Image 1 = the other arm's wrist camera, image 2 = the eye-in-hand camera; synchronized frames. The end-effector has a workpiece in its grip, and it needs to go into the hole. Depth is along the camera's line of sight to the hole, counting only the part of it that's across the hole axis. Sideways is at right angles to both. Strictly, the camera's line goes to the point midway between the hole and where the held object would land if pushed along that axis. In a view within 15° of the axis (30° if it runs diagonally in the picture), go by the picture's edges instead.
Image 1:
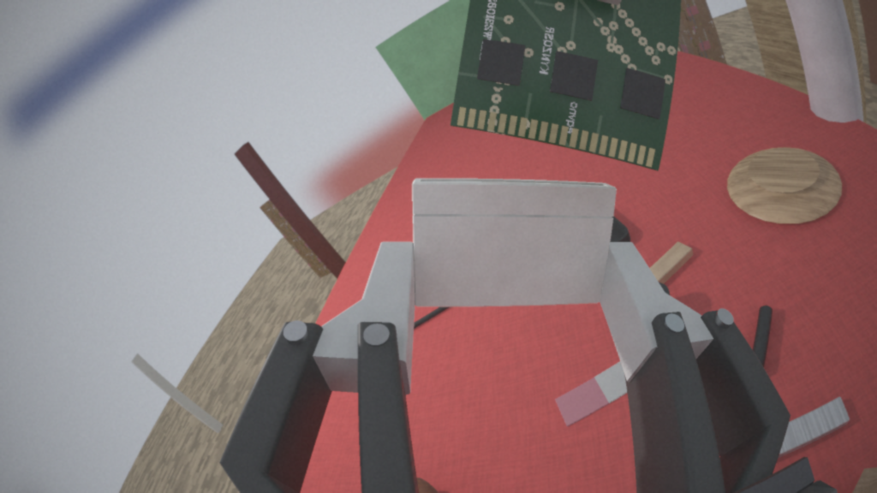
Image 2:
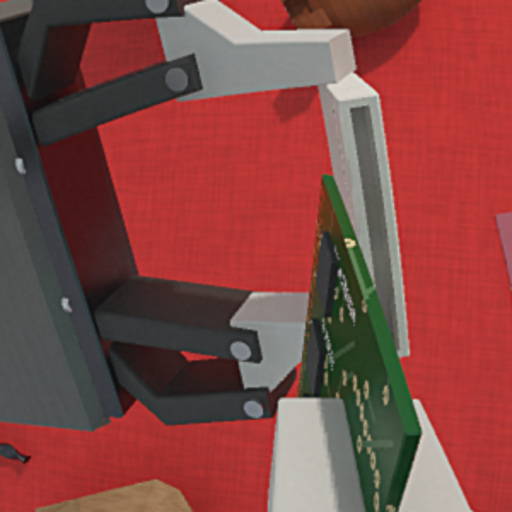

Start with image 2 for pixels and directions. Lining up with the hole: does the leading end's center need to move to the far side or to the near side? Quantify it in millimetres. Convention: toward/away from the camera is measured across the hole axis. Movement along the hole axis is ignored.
2.4 mm to the near side
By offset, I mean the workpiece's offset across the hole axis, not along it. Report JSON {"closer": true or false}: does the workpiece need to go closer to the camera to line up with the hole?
{"closer": true}
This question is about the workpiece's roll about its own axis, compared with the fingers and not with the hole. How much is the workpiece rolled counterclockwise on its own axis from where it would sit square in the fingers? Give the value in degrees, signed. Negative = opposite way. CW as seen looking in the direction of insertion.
0.0
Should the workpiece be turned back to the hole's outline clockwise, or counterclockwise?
counterclockwise
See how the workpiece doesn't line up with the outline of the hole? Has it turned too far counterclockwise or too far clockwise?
clockwise
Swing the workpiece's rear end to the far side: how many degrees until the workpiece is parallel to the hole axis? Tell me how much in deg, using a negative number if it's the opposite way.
-8.5
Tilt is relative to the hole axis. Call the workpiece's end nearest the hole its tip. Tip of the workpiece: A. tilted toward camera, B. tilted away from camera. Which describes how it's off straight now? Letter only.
A
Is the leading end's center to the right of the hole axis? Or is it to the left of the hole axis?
left
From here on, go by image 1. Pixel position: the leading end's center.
[557, 145]
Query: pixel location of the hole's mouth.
[517, 181]
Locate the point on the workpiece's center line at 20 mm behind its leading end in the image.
[573, 47]
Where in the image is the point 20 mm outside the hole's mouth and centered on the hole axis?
[520, 93]
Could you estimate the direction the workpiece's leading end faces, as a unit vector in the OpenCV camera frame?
[-0.15, 0.94, 0.31]
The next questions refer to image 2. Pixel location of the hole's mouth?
[378, 236]
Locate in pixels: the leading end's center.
[313, 298]
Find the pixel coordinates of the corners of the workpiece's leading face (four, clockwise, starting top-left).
[321, 175], [332, 175], [305, 400], [296, 400]
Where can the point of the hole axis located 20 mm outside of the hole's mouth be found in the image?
[403, 286]
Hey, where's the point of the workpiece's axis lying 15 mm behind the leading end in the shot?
[326, 358]
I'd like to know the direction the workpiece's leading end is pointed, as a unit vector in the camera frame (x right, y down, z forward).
[0.01, -0.67, 0.75]
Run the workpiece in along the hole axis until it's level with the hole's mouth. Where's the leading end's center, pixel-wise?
[308, 275]
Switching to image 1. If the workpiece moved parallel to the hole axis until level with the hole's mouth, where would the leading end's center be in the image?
[554, 192]
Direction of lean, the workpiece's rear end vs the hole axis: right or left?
right
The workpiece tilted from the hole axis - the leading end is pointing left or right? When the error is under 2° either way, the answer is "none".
left
